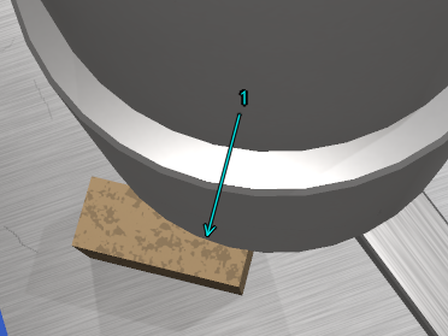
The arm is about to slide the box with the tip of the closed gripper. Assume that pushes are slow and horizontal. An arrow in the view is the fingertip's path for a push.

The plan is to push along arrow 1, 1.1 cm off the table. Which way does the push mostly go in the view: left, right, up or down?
down

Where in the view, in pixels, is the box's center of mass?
(169, 238)

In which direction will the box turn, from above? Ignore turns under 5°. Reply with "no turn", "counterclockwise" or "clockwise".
clockwise
